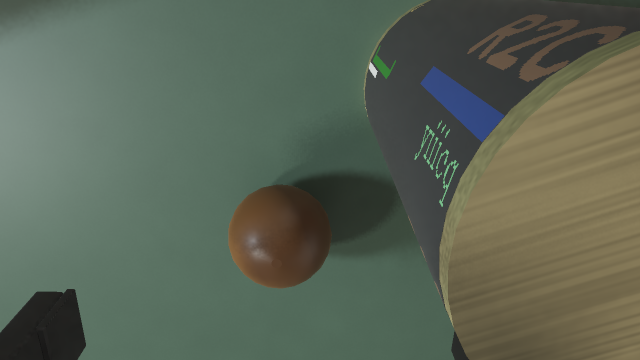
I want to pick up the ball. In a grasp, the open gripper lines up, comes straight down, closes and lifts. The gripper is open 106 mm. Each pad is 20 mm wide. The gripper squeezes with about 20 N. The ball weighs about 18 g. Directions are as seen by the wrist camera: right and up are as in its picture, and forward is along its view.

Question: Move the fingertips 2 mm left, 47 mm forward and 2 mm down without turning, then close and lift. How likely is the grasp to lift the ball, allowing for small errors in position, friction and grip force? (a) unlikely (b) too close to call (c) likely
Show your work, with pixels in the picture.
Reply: Open fingertips: (138, 287) and (416, 292)
Their height above the table: 26 mm
Way in: clear.
The fingers overlap it by 10 mm from their tips.
They meet a corner or a slope.
That's too steep for friction to hold.
Answer: a
